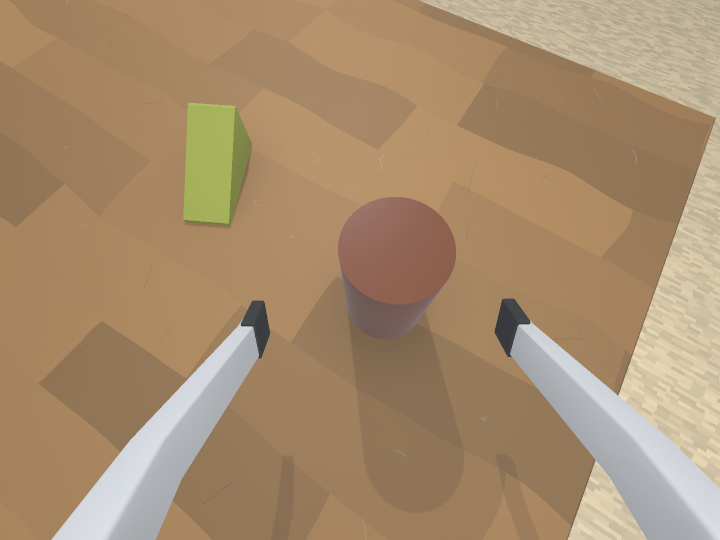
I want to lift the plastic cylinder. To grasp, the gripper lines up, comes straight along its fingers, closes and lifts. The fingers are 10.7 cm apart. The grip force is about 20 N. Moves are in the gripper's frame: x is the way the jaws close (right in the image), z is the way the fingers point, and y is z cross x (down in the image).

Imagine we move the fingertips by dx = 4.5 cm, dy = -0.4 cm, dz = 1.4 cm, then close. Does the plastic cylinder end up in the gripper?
No.

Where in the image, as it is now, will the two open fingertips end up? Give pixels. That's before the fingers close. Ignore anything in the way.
(364, 292) and (580, 290)

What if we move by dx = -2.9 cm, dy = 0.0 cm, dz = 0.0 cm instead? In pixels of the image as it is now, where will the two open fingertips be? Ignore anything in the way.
(205, 317) and (435, 316)

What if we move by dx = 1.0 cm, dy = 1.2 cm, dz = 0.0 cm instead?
(291, 336) and (513, 335)
